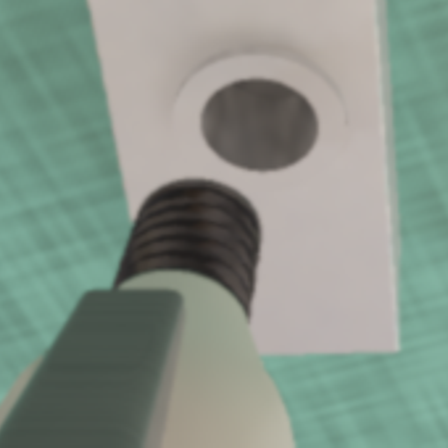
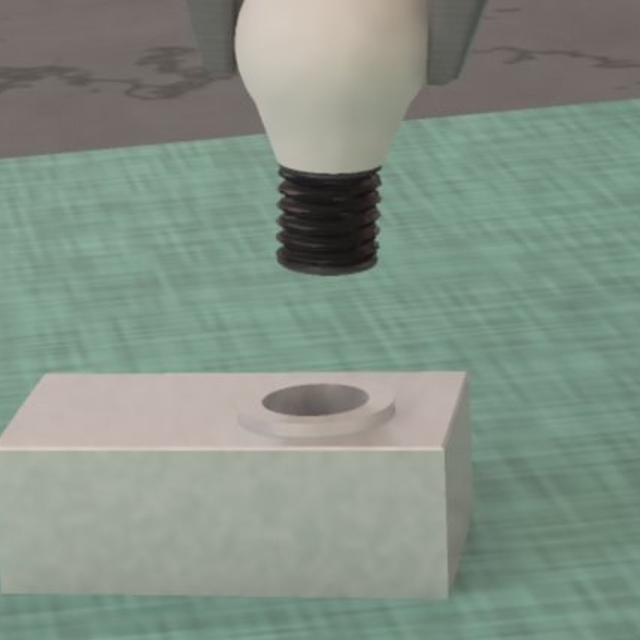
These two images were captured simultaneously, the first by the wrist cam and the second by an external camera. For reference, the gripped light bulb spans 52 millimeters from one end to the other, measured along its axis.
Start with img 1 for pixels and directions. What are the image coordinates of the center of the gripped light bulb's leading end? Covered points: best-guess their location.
(199, 227)
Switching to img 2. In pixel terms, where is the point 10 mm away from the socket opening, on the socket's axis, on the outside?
(313, 340)
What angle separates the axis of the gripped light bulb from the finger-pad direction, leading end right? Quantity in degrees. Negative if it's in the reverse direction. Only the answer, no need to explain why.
0
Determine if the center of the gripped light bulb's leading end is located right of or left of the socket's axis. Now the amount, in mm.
right, 2.8 mm
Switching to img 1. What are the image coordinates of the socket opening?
(259, 126)
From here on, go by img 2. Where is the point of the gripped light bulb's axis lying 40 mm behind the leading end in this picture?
(334, 17)
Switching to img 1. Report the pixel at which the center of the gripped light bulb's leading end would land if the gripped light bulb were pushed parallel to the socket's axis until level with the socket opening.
(224, 116)
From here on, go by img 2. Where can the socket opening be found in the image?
(315, 399)
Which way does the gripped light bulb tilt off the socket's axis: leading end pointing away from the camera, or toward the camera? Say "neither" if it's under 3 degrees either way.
neither
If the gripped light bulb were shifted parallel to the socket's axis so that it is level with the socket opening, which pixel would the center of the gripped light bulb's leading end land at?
(332, 390)
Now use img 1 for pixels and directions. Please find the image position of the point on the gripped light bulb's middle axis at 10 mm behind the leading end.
(185, 284)
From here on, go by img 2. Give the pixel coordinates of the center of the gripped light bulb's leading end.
(326, 262)
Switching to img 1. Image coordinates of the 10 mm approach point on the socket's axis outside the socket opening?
(251, 174)
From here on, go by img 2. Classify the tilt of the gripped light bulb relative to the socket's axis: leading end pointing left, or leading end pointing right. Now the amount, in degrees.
left, 4 degrees
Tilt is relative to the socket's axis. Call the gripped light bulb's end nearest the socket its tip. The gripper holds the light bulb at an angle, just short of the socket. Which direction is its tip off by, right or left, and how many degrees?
Left, 4 degrees
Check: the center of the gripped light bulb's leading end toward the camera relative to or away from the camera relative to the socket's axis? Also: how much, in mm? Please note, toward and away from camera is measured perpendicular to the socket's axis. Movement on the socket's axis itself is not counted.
away, 4.6 mm
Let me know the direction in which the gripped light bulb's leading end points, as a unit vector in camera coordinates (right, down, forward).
[0.02, 0.93, 0.37]
